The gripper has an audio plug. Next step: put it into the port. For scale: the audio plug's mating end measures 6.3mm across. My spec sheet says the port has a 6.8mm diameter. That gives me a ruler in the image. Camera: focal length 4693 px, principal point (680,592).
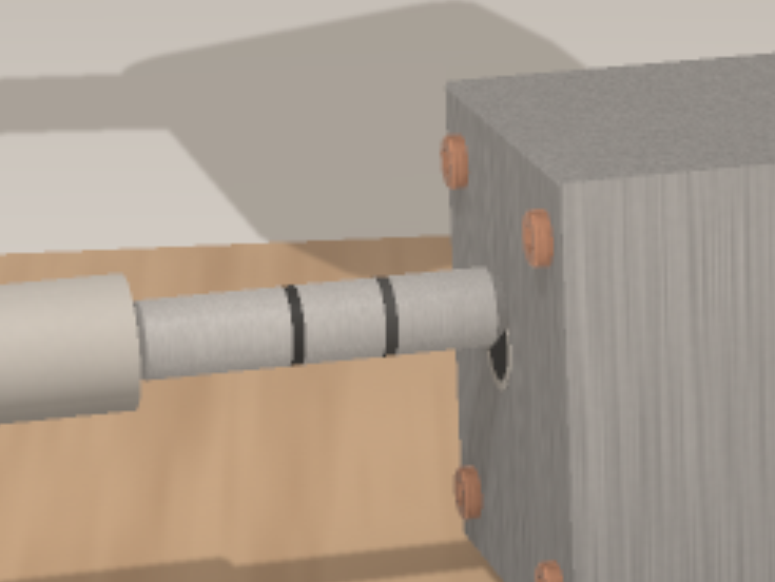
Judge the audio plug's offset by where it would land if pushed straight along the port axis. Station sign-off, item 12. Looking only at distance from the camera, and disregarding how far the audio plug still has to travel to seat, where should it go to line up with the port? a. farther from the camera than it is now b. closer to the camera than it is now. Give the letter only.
a

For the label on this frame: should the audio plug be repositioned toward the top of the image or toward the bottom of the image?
Bottom

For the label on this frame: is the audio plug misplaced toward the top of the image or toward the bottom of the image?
Top
